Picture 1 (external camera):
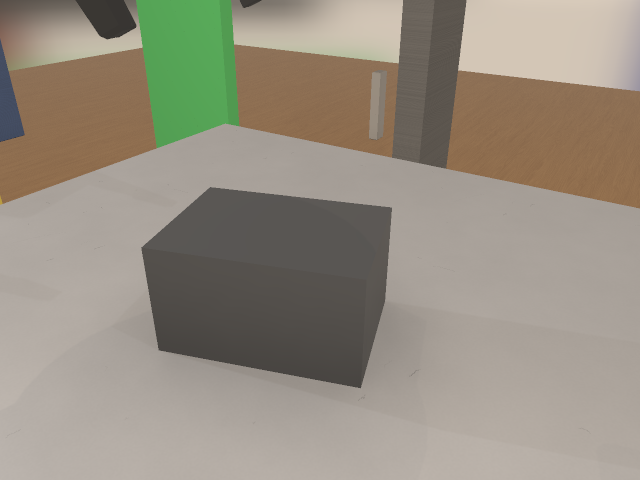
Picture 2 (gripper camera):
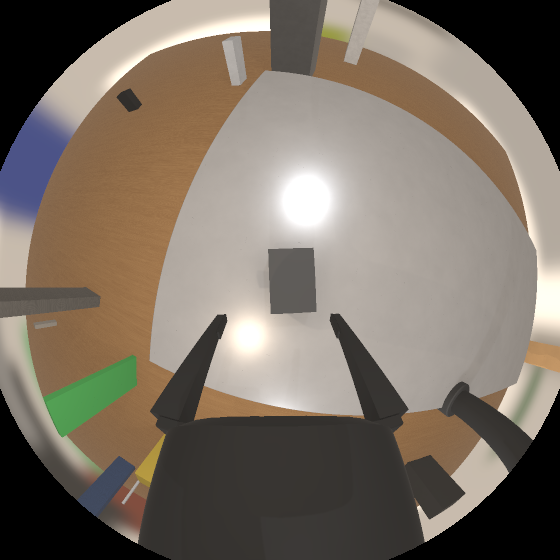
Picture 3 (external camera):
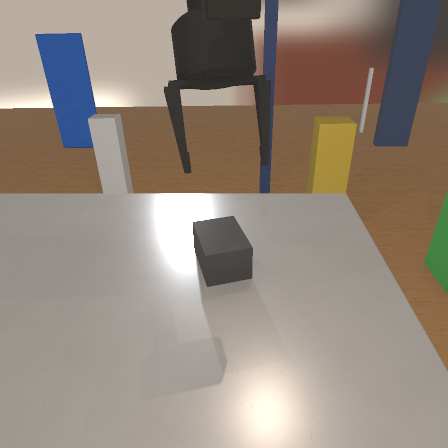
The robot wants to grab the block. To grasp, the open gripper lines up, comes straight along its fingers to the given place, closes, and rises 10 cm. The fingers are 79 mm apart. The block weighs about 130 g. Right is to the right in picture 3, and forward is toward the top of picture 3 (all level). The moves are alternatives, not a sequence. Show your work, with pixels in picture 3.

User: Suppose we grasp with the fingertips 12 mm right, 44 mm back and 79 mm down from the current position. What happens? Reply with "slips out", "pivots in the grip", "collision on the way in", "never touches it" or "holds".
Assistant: Open fingertips: (204, 257) and (274, 246)
Their height above the table: 24 mm
Way in: a finger hits the block at (201, 240).
Answer: collision on the way in

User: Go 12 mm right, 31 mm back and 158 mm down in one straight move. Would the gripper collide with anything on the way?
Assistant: Path of the gripper's tip: (227, 169) to (239, 299)
Height above the table: 103 mm to -55 mm
After 64 mm, a finger hits the block at (197, 228).
Answer: Yes.

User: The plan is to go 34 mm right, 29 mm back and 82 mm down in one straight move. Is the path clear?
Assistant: Path of the gripper's tip: (227, 169) to (259, 245)
Height above the table: 103 mm to 22 mm
After 71 mm, a finger hits the block at (216, 232).
Answer: No.
